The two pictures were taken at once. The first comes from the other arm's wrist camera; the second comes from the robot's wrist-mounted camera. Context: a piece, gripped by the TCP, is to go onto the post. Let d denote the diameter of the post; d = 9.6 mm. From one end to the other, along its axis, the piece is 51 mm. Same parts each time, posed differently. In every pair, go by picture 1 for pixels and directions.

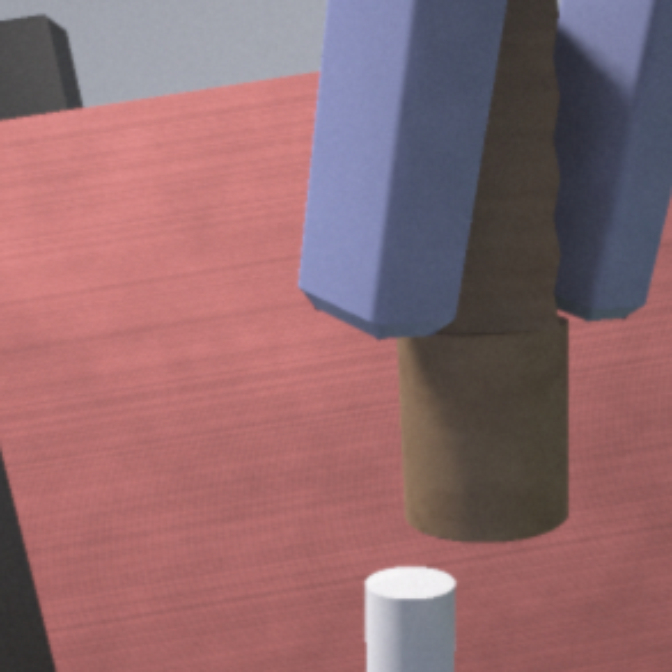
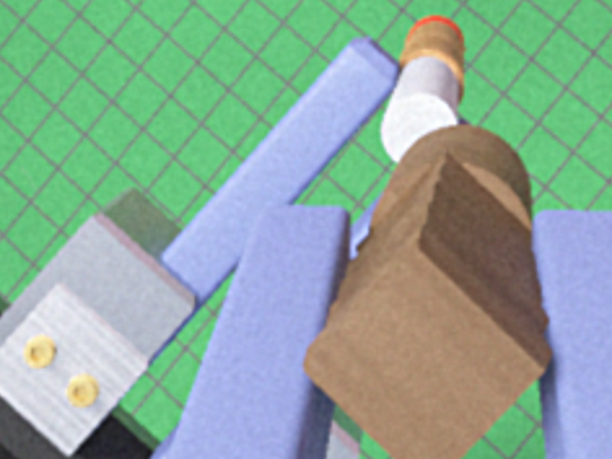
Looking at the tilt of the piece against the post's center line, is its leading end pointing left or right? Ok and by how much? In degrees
2 deg right
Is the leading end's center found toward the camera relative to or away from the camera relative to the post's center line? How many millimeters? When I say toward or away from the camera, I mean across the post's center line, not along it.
1 mm toward
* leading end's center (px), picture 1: (486, 514)

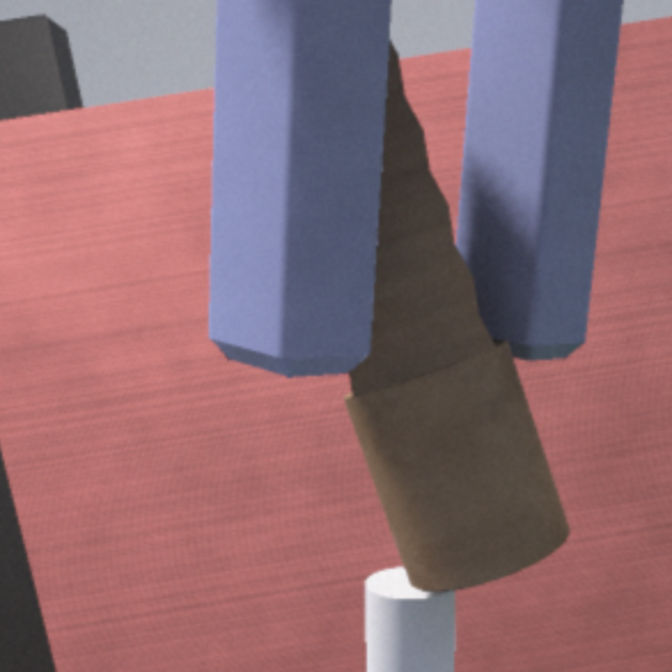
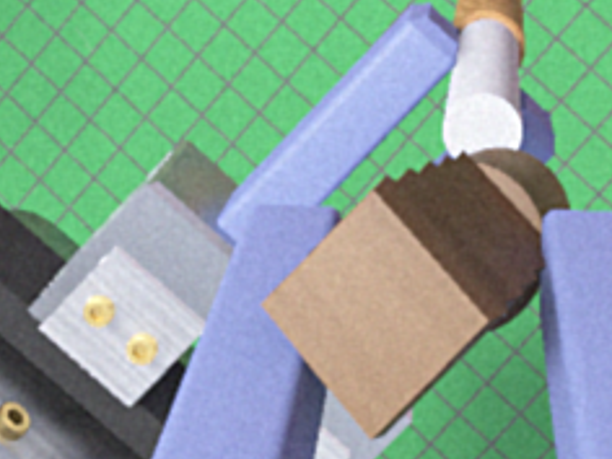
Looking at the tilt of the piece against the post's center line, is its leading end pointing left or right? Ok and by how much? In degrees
19 deg right
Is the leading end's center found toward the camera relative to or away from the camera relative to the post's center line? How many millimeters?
5 mm toward
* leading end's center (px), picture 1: (490, 556)

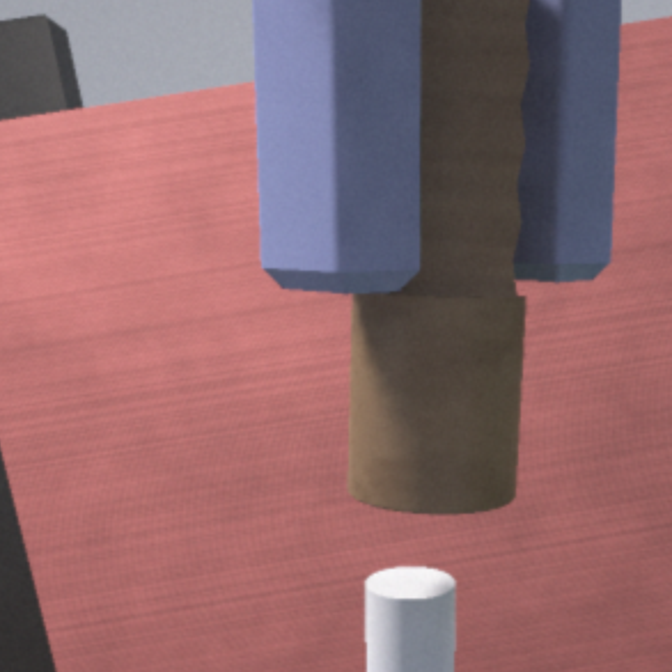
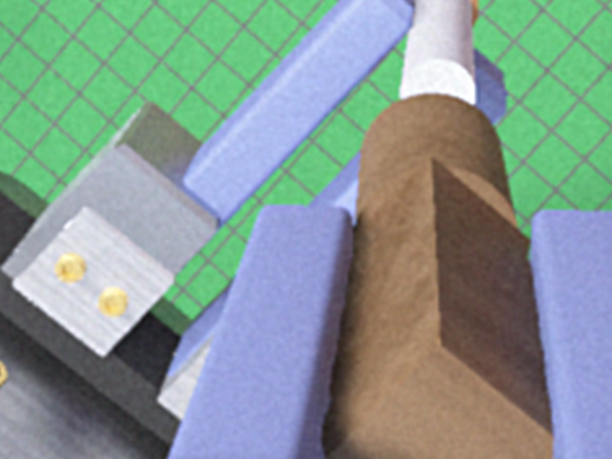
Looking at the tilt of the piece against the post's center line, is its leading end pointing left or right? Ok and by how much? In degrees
2 deg left
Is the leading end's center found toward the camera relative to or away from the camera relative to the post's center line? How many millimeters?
3 mm toward
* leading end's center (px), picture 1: (431, 493)

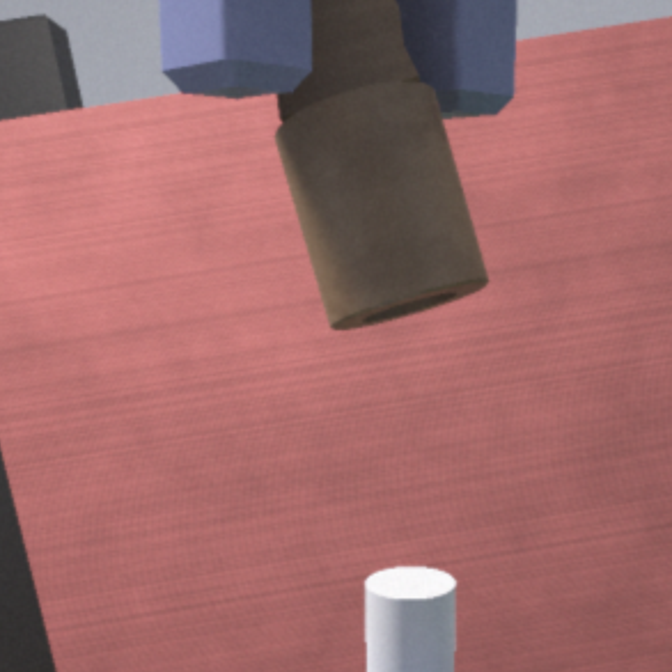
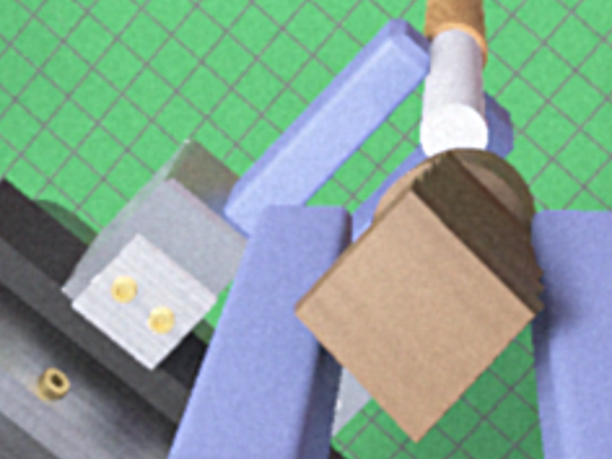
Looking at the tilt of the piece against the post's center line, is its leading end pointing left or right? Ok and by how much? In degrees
16 deg right
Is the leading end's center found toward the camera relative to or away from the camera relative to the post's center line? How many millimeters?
2 mm away
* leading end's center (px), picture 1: (410, 307)

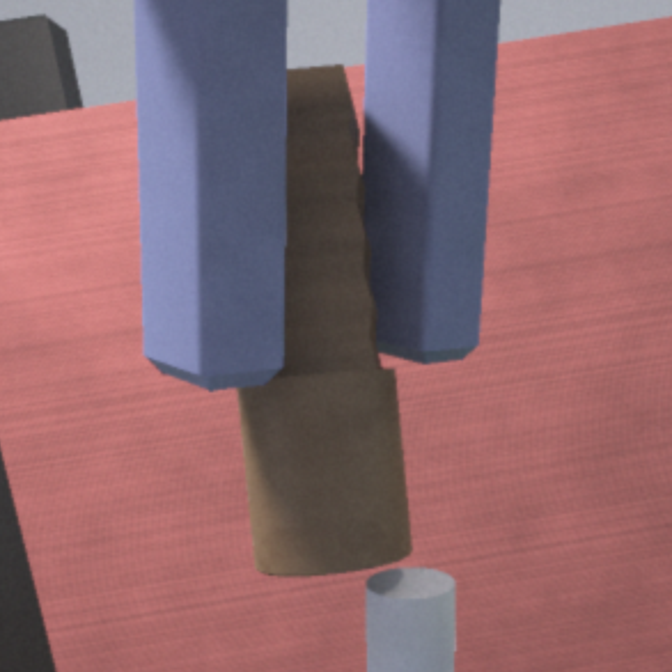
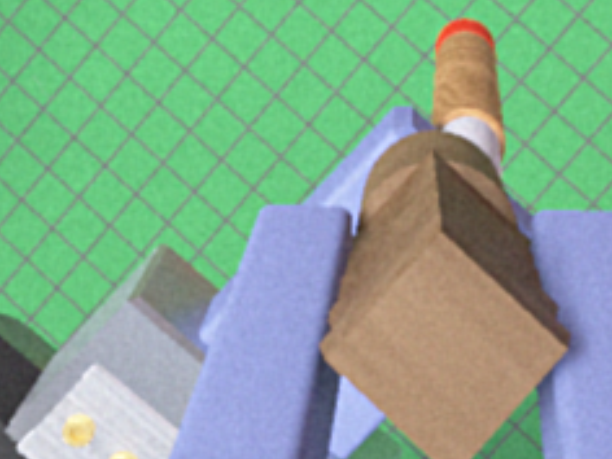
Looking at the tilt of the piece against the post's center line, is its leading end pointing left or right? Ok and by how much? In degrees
5 deg right
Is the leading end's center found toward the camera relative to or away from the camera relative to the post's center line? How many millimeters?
3 mm away
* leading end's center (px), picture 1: (334, 560)
